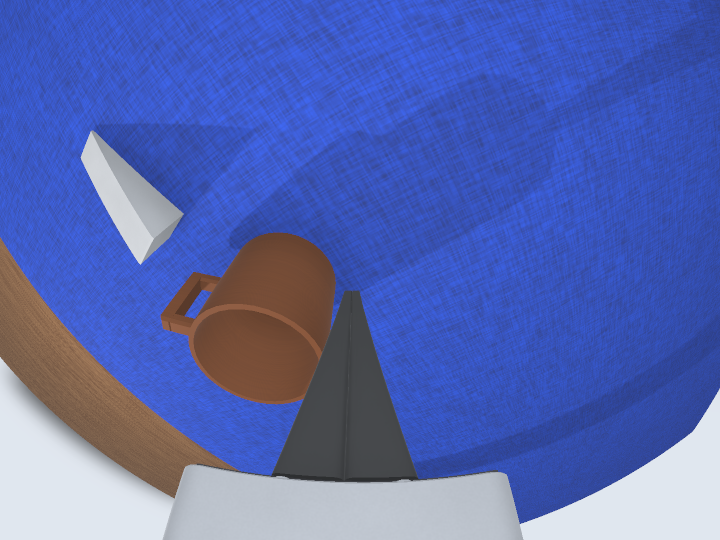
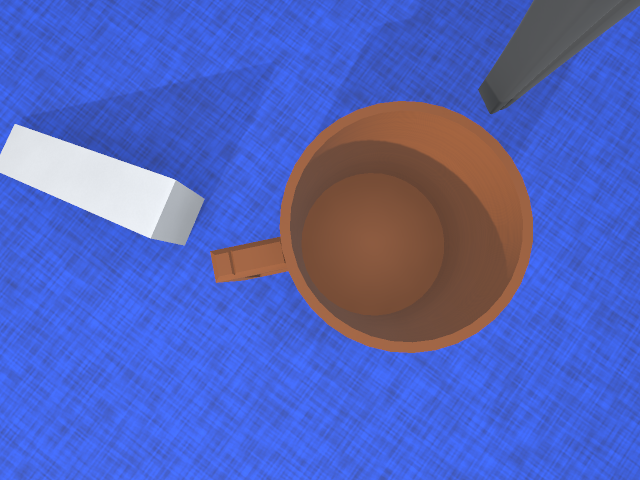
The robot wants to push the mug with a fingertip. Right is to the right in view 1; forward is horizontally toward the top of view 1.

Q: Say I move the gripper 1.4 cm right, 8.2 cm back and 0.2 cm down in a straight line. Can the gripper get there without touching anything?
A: Yes
